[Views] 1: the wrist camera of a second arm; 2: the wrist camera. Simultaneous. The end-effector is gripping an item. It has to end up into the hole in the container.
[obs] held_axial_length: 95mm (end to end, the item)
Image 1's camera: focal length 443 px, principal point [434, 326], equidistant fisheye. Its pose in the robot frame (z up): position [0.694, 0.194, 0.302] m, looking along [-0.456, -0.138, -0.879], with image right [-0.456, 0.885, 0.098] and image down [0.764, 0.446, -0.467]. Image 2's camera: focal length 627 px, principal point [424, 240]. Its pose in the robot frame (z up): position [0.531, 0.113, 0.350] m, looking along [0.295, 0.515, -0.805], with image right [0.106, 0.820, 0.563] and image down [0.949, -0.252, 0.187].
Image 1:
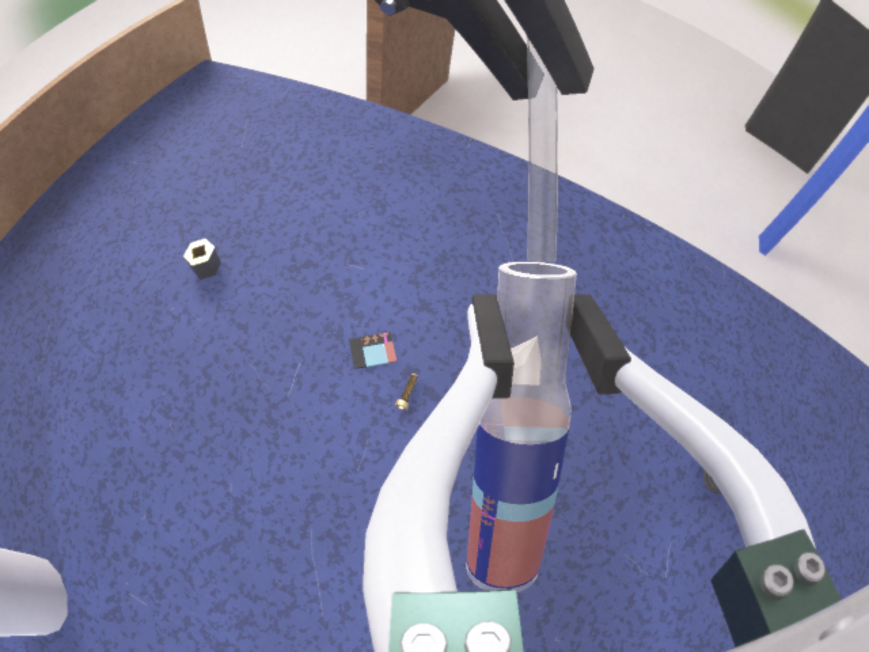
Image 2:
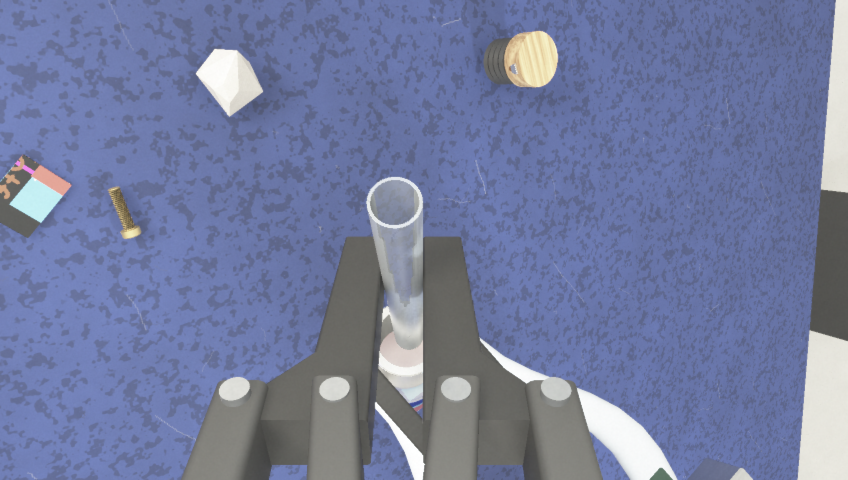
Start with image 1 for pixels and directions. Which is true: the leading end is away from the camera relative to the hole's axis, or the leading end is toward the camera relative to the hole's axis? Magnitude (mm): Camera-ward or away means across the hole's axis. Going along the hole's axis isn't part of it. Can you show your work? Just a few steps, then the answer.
Leading end at [541, 260], hole at [537, 268]
Gap along the axis ≈ 2.6 mm
Pushed straight in, it lands at [540, 269]
Its miss has a component of 0.2 px toward the camera
Scale that way ≈ 0.65 px/mm
Offset = 0.2 / 0.65 = 0.3 mm
Answer: toward, 0.3 mm
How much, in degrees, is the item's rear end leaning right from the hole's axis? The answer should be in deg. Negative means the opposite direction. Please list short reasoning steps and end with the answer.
Leading end at [541, 260]
50 mm back along its center line: [542, 85]
If it were straight, that would be at [547, 83]
The difference has a component of 4.8 px left
At about 3.61 px/mm, that's 4.8 / 3.61 = 1.3 mm
Its rear end leans asin(1.3 / 50) = 1° that way, so its leading end points right
Answer: -1
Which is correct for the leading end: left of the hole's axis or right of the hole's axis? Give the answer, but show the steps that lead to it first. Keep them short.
Leading end at [541, 260], hole at [537, 268]
Gap along the axis ≈ 2.6 mm
Pushed straight in, it lands at [540, 269]
Its miss has a component of 3.0 px right
Scale that way ≈ 3.5 px/mm
Offset = 3.0 / 3.5 = 0.9 mm
Answer: right
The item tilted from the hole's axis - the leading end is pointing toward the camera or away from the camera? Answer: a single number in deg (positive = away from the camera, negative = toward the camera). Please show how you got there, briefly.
Leading end at [541, 260]
50 mm back along its center line: [542, 85]
If it were straight, that would be at [547, 83]
The difference has a component of 1.7 px away from the camera
At about 0.78 px/mm, that's 1.7 / 0.78 = 2.2 mm
Its rear end leans asin(2.2 / 50) = 3° that way, so its leading end points toward the camera
Answer: -3
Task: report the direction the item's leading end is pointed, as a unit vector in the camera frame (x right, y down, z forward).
[0.00, 0.96, 0.27]
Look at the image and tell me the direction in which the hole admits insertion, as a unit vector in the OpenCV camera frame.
[-0.01, 0.95, 0.32]
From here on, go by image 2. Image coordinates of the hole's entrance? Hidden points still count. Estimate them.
[406, 337]
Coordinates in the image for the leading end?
[409, 335]
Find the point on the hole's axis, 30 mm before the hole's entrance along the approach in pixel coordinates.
[408, 316]
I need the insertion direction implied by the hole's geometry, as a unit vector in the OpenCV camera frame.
[-0.04, 0.33, 0.94]
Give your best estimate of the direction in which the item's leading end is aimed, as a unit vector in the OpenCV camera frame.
[0.00, 0.35, 0.94]
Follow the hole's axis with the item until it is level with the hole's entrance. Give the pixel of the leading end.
[408, 337]
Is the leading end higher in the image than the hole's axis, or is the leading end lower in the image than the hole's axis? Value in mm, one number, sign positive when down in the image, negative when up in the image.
-0.2
